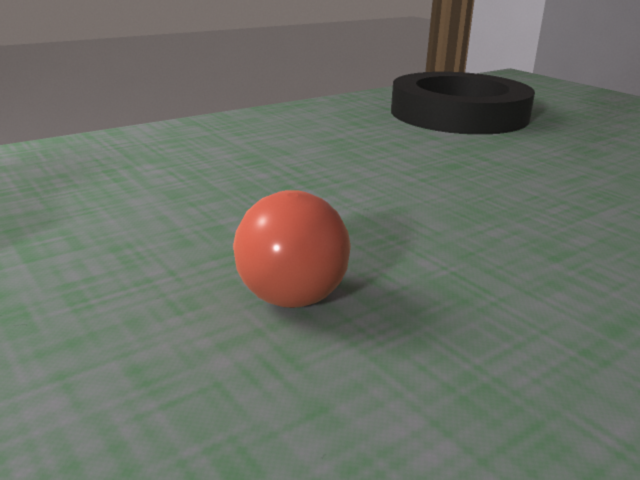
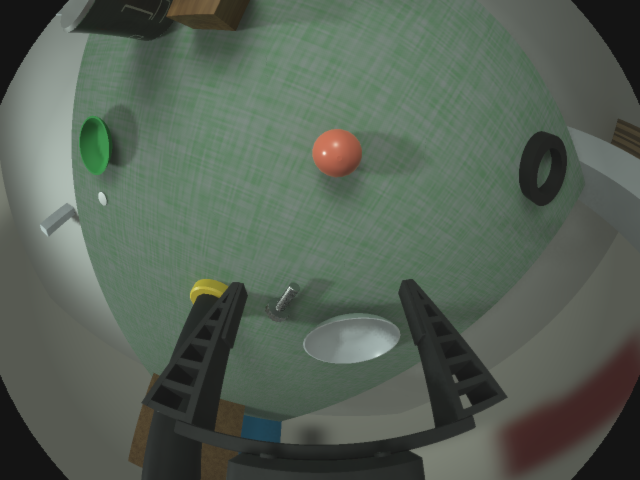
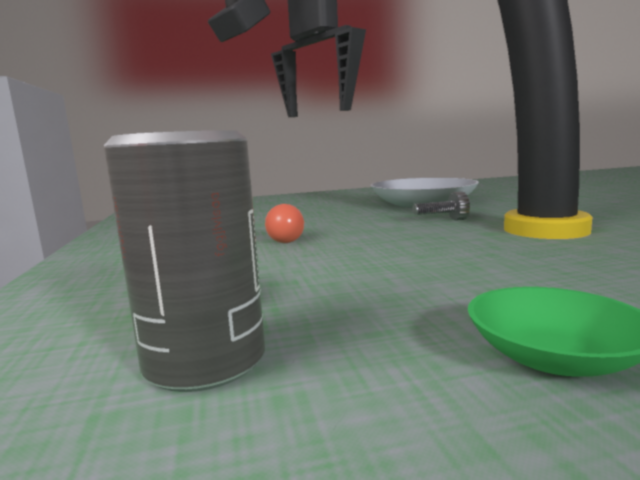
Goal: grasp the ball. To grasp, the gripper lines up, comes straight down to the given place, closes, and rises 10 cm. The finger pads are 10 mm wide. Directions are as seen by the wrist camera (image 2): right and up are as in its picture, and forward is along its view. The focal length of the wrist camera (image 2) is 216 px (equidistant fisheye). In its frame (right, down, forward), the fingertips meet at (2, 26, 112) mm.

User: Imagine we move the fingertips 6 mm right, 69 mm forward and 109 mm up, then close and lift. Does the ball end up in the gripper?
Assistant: Yes.

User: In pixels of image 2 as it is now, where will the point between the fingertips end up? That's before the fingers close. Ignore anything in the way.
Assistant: (328, 147)

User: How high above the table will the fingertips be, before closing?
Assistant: 26 mm

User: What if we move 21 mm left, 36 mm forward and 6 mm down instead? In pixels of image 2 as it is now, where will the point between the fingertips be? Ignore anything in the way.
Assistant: (291, 285)

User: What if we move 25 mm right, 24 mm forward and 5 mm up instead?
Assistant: (360, 272)
